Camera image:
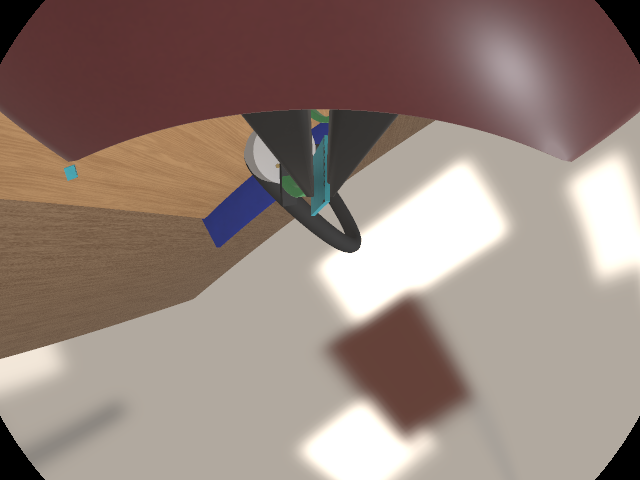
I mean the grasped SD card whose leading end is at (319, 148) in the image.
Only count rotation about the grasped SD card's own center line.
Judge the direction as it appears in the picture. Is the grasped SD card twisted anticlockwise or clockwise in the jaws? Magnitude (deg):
16° clockwise
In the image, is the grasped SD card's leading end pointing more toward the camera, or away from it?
Away
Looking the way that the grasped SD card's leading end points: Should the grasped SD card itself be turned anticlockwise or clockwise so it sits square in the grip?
Anticlockwise
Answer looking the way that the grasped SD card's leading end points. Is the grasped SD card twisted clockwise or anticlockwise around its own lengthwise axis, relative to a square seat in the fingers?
Clockwise
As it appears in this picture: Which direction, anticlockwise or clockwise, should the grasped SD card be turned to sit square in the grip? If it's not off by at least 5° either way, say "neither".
Anticlockwise
